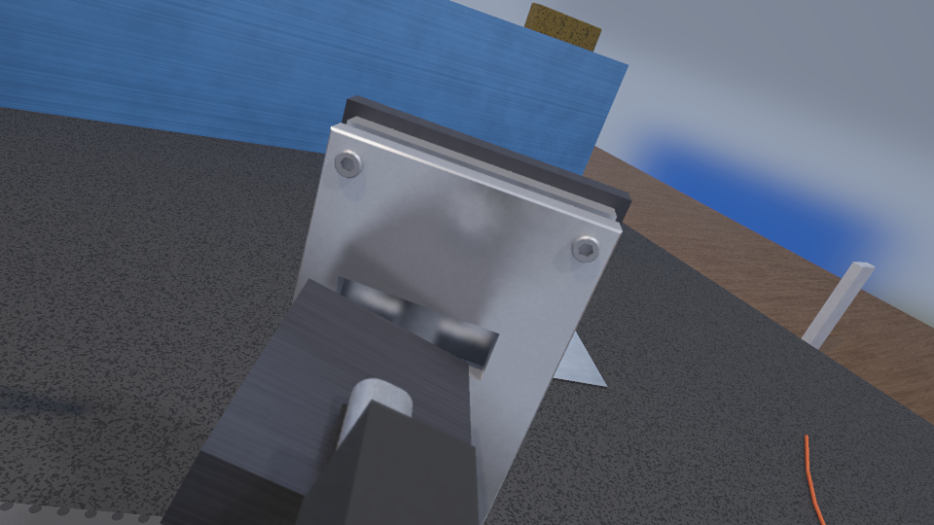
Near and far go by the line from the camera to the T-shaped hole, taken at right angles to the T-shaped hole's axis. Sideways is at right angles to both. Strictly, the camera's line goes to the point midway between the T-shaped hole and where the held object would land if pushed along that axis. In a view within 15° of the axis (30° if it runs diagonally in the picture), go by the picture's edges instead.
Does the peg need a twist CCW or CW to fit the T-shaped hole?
It needs a 14° twist CCW.
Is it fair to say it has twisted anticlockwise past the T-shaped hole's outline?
No
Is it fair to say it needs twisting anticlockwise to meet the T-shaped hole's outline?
Yes
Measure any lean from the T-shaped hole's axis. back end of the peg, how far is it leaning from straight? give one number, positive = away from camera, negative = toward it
-4°
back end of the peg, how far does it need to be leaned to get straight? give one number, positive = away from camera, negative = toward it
+4°
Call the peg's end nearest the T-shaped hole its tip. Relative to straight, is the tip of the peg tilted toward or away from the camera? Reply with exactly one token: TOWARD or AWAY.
AWAY
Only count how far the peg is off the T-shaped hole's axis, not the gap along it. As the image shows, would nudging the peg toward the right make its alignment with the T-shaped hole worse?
No
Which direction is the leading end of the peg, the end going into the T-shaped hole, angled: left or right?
left
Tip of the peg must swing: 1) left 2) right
2
